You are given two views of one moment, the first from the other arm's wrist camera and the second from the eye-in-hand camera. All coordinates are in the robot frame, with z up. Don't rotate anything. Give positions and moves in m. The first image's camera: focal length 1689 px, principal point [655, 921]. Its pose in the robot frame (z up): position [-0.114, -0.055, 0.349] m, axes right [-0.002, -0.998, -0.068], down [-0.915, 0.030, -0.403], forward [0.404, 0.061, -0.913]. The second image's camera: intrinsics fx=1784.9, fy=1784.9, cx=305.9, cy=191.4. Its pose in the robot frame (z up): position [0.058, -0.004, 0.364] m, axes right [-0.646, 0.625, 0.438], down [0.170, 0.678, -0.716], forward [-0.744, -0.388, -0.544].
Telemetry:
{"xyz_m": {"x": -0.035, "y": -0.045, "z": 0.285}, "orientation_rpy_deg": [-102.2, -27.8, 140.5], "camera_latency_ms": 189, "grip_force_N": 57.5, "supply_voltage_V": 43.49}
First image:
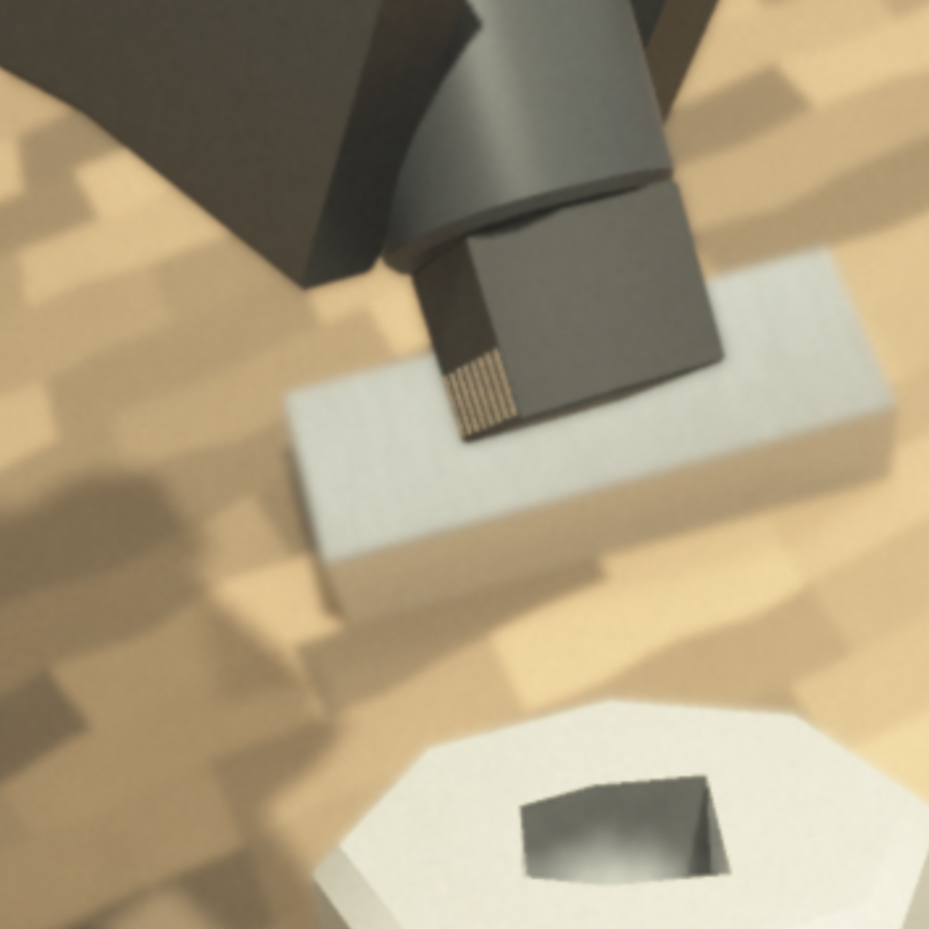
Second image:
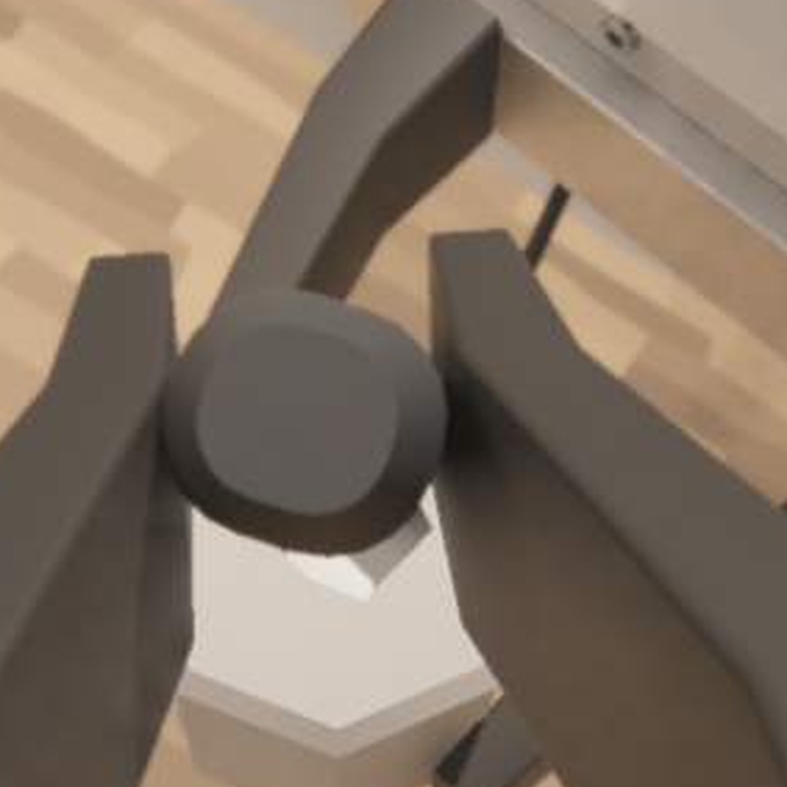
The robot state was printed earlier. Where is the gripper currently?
{"x": -0.035, "y": -0.045, "z": 0.285}
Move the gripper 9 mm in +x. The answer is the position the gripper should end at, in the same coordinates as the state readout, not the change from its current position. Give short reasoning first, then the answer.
Now at {"x": -0.035, "y": -0.045, "z": 0.285}
Move by {"x": 0.009, "y": 0.000, "z": 0.000}
x: -0.035 + 0.009 = -0.026
y: -0.045 + 0.000 = -0.045
z: 0.285 + 0.000 = 0.285
Answer: {"x": -0.026, "y": -0.045, "z": 0.285}
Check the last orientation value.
[-102.2, -27.8, 140.5]
